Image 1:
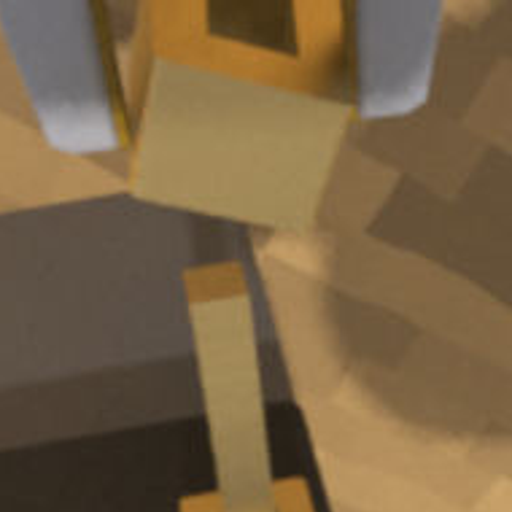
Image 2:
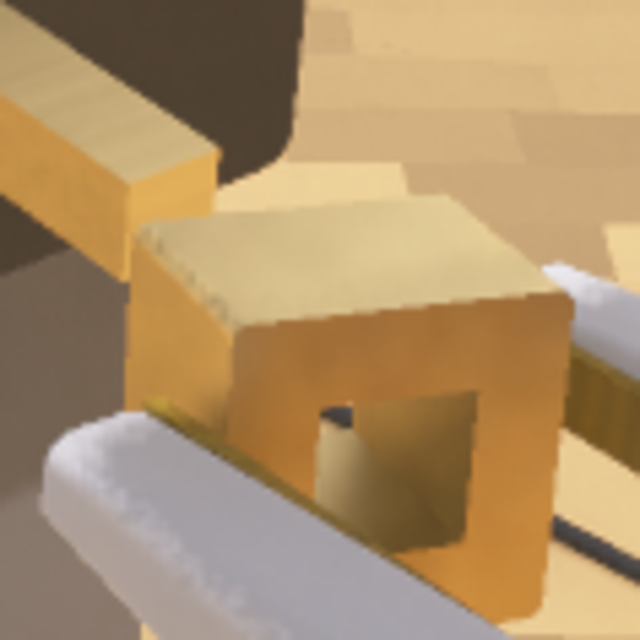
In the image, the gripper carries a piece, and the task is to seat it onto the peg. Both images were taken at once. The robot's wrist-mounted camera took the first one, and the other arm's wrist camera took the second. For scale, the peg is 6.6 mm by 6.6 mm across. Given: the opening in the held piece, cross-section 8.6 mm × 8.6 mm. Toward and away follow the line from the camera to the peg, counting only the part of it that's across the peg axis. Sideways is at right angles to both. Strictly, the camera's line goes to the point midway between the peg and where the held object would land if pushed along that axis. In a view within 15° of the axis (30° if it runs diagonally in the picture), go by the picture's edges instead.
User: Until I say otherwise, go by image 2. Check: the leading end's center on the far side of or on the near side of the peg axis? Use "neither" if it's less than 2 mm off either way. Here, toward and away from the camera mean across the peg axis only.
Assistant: neither

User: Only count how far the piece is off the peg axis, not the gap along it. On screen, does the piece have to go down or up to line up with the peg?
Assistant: Up

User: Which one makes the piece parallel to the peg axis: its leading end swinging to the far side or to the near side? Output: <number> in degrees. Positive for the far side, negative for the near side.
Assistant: -21

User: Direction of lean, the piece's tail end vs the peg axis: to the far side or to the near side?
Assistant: Near side

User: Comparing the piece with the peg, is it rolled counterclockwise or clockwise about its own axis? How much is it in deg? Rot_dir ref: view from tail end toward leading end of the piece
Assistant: Clockwise, 5°
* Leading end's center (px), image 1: [218, 154]
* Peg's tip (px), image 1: [215, 282]
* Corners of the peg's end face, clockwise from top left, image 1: [182, 270], [239, 260], [248, 294], [190, 305]
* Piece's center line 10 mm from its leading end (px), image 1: [241, 57]
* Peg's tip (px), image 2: [171, 215]
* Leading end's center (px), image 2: [284, 365]
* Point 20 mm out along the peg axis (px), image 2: [417, 388]
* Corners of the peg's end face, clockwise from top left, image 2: [129, 183], [219, 148], [211, 245], [122, 282]
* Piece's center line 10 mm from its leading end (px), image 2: [361, 444]
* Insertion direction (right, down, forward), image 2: [-0.64, -0.44, 0.62]
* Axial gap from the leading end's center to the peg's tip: 12.4 mm
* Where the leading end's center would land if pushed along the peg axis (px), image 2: [137, 258]
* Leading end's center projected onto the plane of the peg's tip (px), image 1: [232, 268]

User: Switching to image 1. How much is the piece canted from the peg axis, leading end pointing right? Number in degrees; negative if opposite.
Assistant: -19

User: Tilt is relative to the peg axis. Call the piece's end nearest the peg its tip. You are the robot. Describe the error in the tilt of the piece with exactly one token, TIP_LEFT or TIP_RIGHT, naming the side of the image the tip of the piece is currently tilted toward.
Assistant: TIP_LEFT
